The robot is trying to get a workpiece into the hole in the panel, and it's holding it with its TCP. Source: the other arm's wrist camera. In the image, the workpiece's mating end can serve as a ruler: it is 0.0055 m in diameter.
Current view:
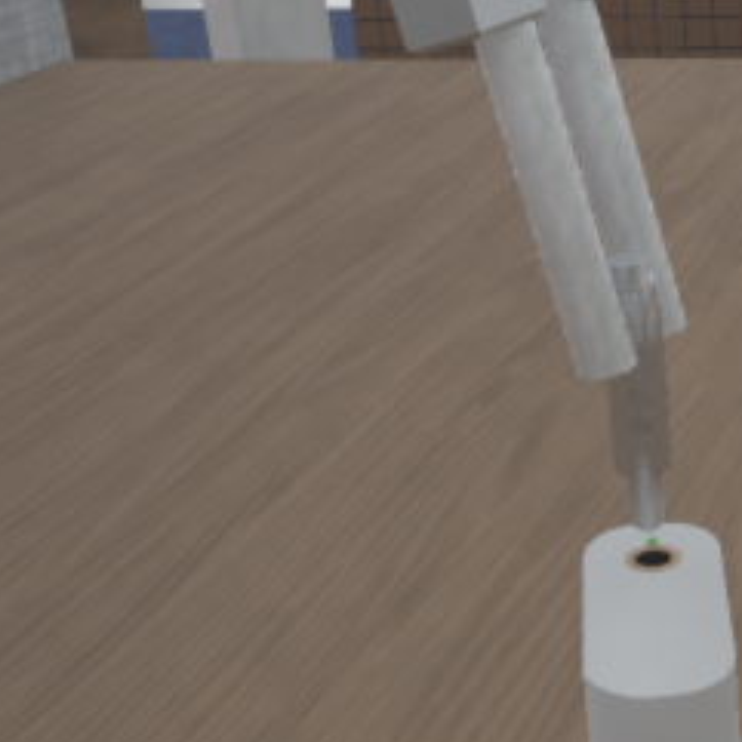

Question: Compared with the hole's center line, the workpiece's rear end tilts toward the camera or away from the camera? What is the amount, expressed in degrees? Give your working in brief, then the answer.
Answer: Lower end at [648, 525]
30 mm back along its center line: [634, 354]
If it were straight, that would be at [636, 353]
The difference has a component of 1.1 px toward the camera
At about 2.33 px/mm, that's 1.1 / 2.33 = 0.5 mm
Its rear end leans asin(0.5 / 30) = 1° that way, so its lower end points away from the camera
So: 1 degree toward

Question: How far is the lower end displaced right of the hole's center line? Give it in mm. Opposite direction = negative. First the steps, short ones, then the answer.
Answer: Lower end at [648, 525], hole at [653, 558]
Gap along the axis ≈ 5.1 mm
Pushed straight in, it lands at [650, 553]
Its miss has a component of 2.9 px left
Scale that way ≈ 6.09 px/mm
Offset = 2.9 / 6.09 = 0.5 mm
So: -0.5

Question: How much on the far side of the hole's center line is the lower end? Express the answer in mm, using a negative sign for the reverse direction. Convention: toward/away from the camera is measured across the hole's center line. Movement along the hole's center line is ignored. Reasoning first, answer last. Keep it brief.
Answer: Lower end at [648, 525], hole at [653, 558]
Gap along the axis ≈ 5.1 mm
Pushed straight in, it lands at [650, 553]
Its miss has a component of 5.3 px away from the camera
Scale that way ≈ 2.84 px/mm
Offset = 5.3 / 2.84 = 1.9 mm
So: 1.9
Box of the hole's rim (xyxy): [634, 549, 672, 567]
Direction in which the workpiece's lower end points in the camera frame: [0.07, 0.88, 0.48]
